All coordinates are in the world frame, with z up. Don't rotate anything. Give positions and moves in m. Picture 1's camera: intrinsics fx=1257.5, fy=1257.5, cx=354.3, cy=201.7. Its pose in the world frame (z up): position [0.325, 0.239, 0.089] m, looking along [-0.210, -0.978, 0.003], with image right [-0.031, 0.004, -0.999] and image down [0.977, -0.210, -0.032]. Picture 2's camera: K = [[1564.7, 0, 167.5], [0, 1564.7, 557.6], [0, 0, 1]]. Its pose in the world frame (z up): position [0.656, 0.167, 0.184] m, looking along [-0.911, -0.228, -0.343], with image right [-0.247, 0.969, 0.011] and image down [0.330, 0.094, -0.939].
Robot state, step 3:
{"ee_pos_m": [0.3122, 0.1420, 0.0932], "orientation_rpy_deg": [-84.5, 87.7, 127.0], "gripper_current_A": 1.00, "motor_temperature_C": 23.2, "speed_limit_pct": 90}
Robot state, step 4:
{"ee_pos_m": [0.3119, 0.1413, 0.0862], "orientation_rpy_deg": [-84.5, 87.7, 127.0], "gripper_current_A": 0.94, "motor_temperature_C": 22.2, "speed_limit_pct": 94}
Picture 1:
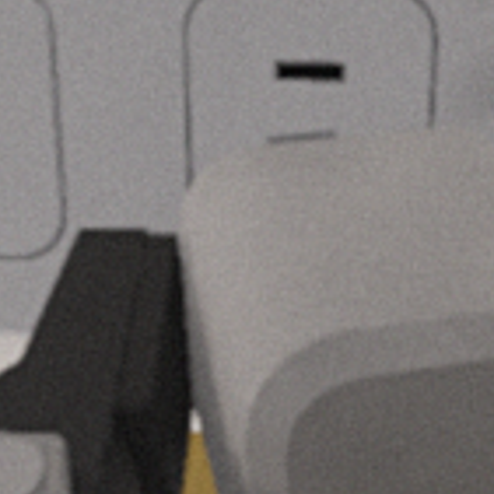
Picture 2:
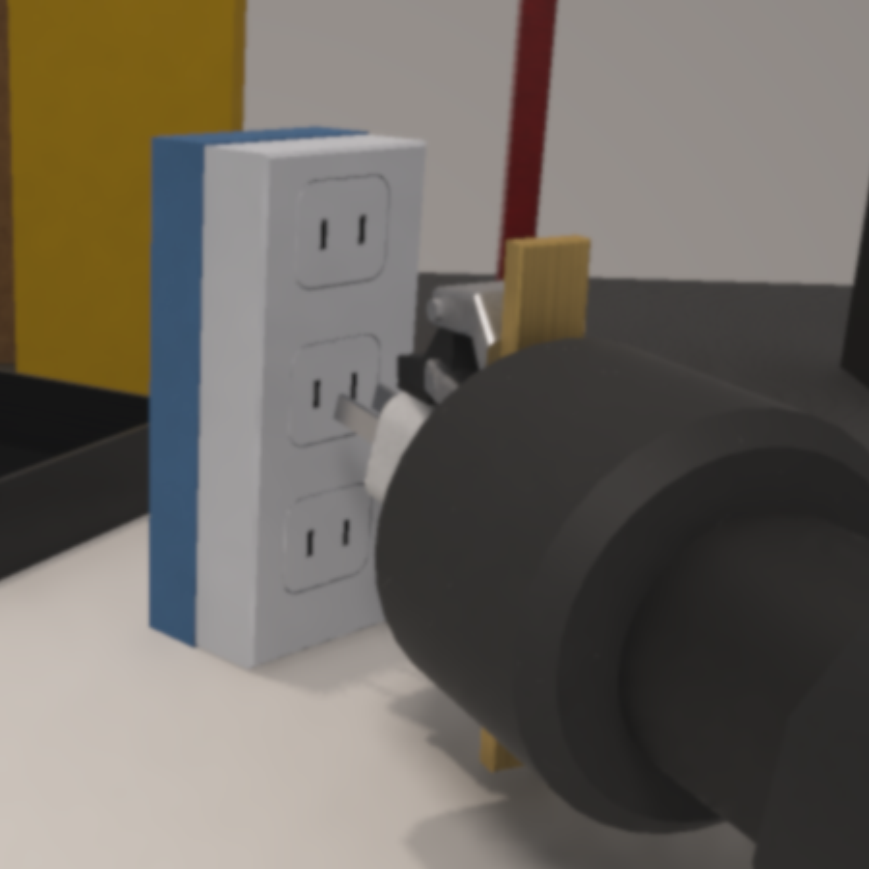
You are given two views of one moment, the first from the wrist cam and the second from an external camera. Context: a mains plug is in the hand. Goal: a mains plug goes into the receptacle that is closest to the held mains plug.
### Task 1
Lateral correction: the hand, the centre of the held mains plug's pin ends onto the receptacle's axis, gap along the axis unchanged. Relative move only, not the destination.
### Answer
[-0.0028, 0.0020, -0.0002]

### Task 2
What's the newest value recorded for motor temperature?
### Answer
22.2 C
